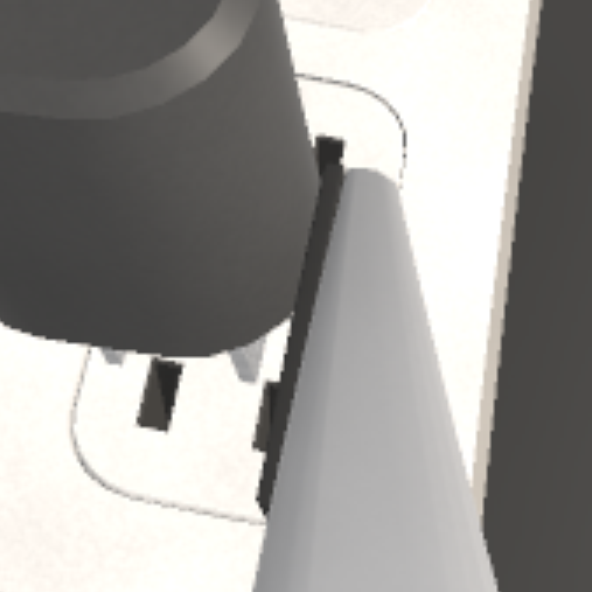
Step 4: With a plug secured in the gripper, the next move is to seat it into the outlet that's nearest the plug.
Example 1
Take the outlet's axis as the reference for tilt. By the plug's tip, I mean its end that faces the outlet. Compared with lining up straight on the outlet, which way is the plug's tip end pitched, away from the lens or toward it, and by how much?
Toward the lens, 5°
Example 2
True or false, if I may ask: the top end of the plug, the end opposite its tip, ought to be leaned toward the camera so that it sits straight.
True
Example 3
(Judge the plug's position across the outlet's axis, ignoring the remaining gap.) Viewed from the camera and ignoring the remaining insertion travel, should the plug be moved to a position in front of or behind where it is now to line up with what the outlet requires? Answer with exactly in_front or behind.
behind
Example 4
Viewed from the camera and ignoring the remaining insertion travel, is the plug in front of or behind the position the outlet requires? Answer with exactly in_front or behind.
in_front
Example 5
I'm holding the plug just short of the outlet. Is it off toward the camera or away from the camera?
It's off toward the camera.
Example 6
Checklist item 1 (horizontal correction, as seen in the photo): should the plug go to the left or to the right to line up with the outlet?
Right
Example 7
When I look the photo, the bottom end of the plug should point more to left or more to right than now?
left
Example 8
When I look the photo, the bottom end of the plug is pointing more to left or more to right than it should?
right
